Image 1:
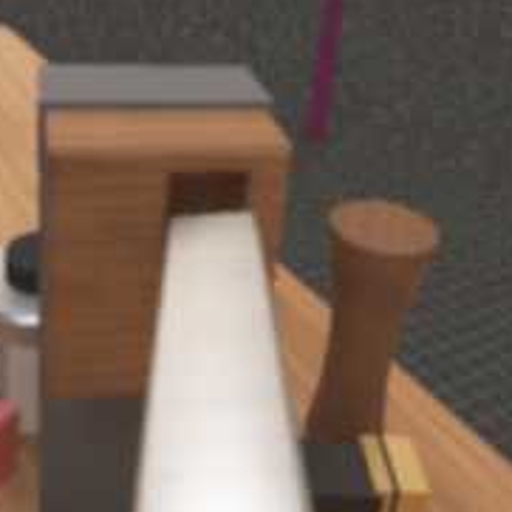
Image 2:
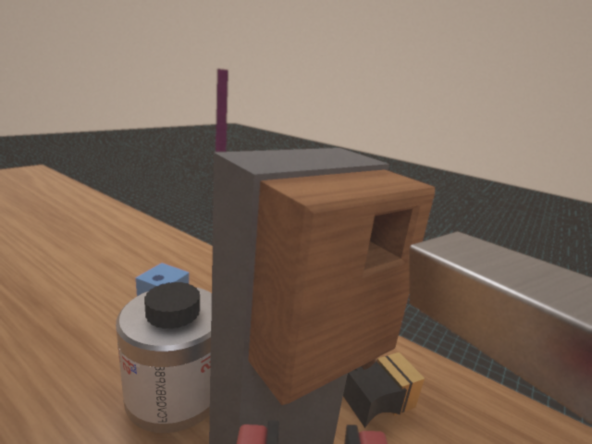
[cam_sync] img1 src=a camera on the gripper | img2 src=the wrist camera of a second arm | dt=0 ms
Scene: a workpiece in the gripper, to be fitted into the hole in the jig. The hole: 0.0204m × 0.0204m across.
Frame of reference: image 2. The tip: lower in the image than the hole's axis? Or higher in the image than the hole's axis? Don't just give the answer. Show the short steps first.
Tip at (434, 268), hole at (392, 240)
Gap along the axis ≈ 19.6 mm
Pushed straight in, it lands at (387, 242)
Its miss has a component of 3.9 px toward the bottom of the picture
Scale that way ≈ 2.86 px/mm
Offset = 3.9 / 2.86 = 1.4 mm
So: lower
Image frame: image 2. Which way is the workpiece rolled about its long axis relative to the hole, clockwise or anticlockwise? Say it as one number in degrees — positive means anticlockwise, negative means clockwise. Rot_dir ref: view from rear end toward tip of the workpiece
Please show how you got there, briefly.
Across its tip, its midline runs from (434, 296) to (435, 238)
Matched to the hole, that would run from (430, 297) to (439, 237)
So it's rolled about 8° anticlockwise
So: 8
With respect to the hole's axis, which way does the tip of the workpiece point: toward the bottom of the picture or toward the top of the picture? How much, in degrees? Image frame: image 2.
2° down
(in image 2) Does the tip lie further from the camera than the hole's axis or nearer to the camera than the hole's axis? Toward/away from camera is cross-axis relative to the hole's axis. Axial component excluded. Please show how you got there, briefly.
Image 2: tip at (434, 268), hole at (392, 240)
Image 1: tip at (214, 256), hole at (207, 212)
Let g be the gap along the axis, d the offset away from image 2's camera, and s the offset downward in image 2
s ≈ 1.4 mm
In image 2 it looks 15.2 mm out along the axis: 0.84 g + 0.55 d = 15.2
In image 1 it looks -2.4 mm across the axis (right is positive): 0.61 d - 0.79 s = -2.4
Solving: g = 19.5 mm, d = -2.1 mm
So: nearer
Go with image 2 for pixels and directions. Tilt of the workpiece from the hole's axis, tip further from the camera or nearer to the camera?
further
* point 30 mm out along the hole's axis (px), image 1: (236, 280)
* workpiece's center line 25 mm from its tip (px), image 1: (216, 308)
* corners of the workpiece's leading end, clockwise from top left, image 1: (167, 217), (256, 211), (261, 293), (174, 299)
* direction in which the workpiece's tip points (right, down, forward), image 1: [0.00, -0.24, 0.97]
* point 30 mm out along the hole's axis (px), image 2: (470, 281)
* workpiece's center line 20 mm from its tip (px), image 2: (490, 295)
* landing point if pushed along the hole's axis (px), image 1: (198, 214)
